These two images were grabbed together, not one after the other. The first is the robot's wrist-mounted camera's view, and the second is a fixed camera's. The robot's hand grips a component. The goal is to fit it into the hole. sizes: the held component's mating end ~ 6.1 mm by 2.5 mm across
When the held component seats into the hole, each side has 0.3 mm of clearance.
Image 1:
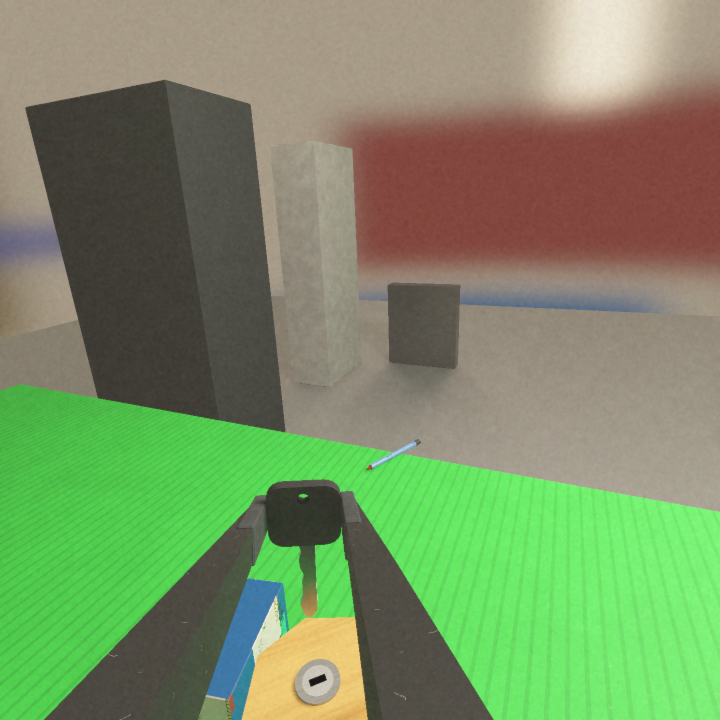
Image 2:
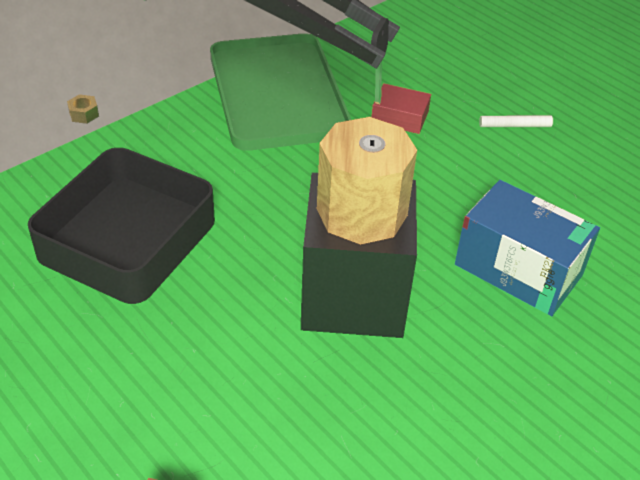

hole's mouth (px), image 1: (317, 680)
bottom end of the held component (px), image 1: (309, 614)
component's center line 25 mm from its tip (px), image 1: (306, 561)
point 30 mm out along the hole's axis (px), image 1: (311, 621)
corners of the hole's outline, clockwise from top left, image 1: (308, 680), (324, 673), (327, 680), (310, 687)
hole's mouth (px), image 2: (372, 143)
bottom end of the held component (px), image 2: (378, 103)
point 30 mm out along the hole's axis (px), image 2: (375, 106)
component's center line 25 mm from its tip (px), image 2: (379, 70)
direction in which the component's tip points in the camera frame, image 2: [0.03, 0.69, 0.72]
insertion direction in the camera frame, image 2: [-0.04, 0.70, 0.71]
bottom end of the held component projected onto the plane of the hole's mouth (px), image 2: (374, 142)
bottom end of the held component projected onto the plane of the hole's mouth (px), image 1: (316, 677)

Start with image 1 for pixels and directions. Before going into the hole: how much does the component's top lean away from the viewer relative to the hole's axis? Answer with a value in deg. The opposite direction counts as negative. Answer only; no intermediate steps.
-3

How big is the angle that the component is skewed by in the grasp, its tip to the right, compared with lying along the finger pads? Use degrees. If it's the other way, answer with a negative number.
0

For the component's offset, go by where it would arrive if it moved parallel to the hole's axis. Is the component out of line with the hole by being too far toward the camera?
No

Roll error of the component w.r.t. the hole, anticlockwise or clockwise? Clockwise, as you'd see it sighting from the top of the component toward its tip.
clockwise

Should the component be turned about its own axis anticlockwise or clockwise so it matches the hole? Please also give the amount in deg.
17° anticlockwise

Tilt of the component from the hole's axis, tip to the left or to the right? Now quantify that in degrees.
2° left

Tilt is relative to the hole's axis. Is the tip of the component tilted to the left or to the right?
The tip is tilted to the left.

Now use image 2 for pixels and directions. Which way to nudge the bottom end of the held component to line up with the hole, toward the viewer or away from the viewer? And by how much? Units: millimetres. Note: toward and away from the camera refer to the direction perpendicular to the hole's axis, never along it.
0.4 mm toward

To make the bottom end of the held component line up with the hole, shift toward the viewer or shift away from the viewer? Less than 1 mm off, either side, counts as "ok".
ok

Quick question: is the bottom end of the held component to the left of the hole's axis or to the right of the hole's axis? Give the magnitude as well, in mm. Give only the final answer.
1.2 mm right

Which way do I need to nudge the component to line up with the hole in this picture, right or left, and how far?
Left, 1.2 mm
